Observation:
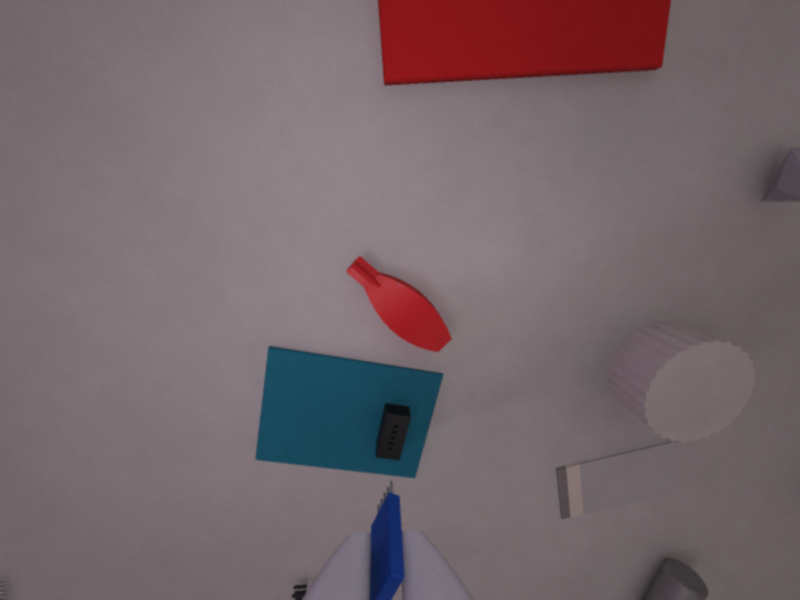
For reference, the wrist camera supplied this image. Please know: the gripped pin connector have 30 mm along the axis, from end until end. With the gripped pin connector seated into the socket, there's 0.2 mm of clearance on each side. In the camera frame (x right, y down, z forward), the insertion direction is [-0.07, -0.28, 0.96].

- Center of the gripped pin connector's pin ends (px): (384, 493)
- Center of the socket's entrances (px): (392, 438)
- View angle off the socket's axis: 39.2°
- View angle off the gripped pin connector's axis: 44.6°
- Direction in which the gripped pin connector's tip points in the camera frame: [-0.05, -0.25, 0.97]
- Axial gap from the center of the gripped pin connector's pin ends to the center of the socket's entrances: 19.2 mm
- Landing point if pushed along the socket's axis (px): (383, 451)
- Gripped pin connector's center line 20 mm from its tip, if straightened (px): (387, 556)
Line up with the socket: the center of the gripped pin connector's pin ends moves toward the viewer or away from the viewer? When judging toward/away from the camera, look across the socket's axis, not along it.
Toward
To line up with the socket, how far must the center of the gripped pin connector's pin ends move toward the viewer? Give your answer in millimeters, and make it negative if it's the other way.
5.5
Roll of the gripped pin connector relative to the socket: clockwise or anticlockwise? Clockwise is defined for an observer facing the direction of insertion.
Clockwise
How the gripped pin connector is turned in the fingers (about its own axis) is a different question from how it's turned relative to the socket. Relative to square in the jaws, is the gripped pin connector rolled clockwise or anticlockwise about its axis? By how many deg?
24.2° clockwise
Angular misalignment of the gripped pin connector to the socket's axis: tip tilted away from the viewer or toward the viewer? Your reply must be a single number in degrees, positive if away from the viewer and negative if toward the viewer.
2.1
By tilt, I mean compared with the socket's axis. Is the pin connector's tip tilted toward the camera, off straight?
No.
